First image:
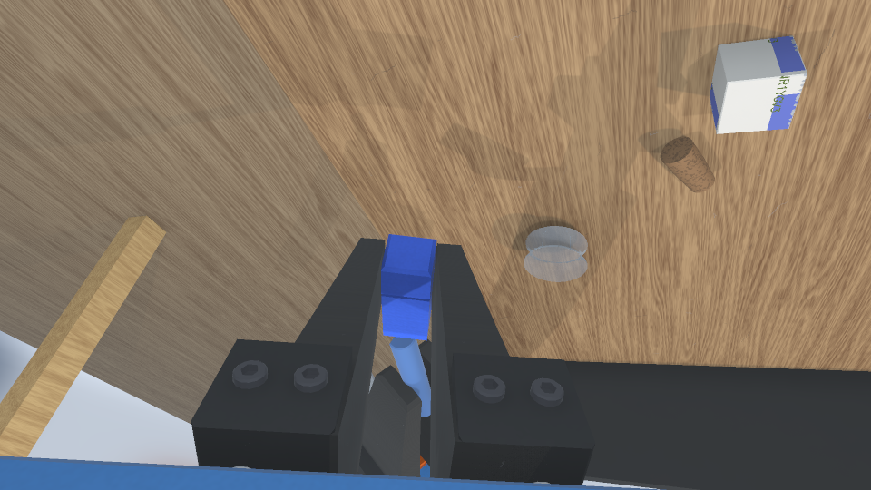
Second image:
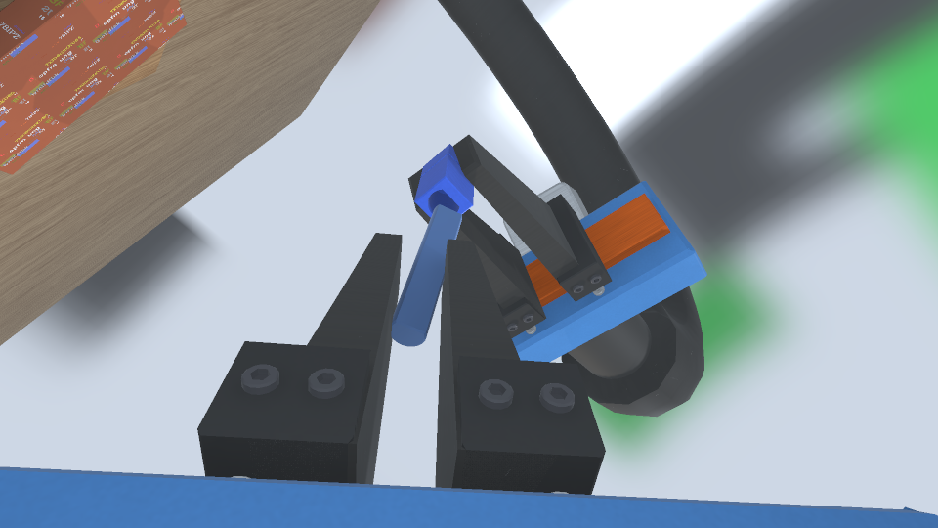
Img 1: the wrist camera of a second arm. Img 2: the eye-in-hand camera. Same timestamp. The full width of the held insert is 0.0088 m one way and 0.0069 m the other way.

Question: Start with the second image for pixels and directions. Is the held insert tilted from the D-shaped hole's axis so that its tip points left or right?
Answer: Right

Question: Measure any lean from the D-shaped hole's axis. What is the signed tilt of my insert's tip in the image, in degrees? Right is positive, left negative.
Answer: 7°
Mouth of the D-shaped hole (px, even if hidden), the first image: [408, 320]
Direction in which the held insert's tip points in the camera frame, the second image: [0.15, -0.61, 0.78]

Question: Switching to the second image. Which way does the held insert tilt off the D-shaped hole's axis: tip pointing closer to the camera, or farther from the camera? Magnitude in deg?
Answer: 8 degrees closer

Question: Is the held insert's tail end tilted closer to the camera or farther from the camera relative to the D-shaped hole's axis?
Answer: Farther
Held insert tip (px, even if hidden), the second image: [447, 214]
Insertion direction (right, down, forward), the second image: [0.02, -0.52, 0.86]
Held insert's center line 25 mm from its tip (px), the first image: [414, 375]
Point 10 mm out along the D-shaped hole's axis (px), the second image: [441, 218]
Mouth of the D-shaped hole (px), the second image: [443, 204]
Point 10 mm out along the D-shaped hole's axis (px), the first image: [407, 337]
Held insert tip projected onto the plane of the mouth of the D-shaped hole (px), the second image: [449, 201]

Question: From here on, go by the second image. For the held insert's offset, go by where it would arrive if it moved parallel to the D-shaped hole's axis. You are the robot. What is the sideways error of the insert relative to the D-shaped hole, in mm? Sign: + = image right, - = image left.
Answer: +1.7 mm

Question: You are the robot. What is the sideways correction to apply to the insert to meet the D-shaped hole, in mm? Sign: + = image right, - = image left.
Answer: -1.7 mm

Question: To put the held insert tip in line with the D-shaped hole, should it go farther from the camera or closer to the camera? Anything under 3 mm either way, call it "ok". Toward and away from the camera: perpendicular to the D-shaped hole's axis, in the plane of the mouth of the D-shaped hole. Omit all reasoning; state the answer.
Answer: ok
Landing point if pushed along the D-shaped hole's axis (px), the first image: [401, 321]
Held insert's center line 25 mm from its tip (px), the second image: [430, 266]

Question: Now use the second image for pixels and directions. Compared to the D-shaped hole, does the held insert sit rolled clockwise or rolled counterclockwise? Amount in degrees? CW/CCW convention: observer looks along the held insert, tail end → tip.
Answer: 24 degrees counterclockwise
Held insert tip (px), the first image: [401, 337]
